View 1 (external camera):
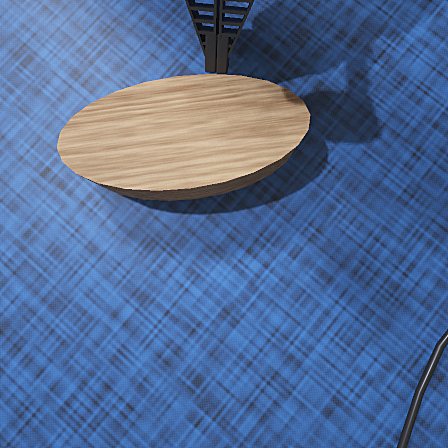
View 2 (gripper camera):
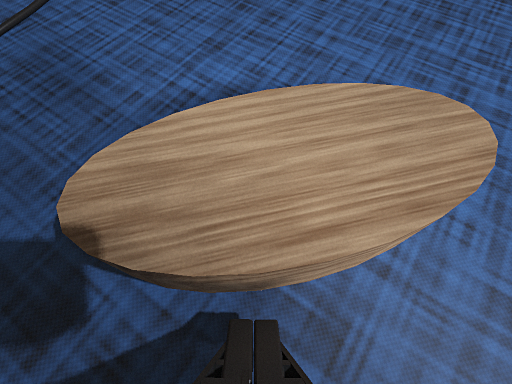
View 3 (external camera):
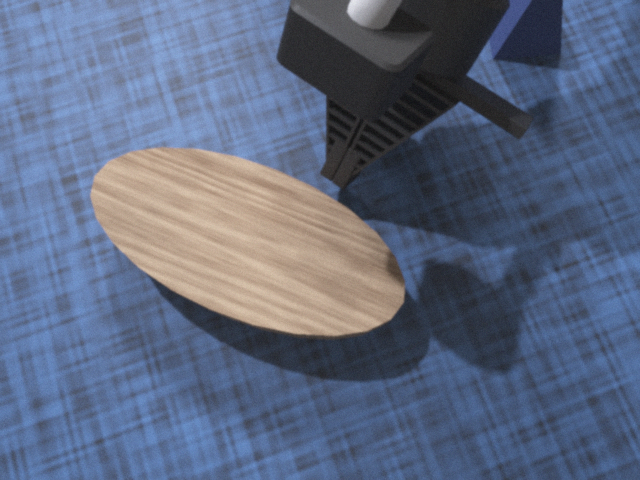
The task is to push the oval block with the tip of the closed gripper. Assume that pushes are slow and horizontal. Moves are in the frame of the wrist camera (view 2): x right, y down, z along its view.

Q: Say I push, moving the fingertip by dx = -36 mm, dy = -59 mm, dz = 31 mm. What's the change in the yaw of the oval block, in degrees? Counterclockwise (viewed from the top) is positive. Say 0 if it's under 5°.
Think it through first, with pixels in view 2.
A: The push goes from (253, 344) to (175, 176).
In view 2, it goes mostly up.
The center of mass is at (287, 184).
The push's line passes left of the center of mass.
Pushing up, left of the center of mass, turns it clockwise.
Answer: -36
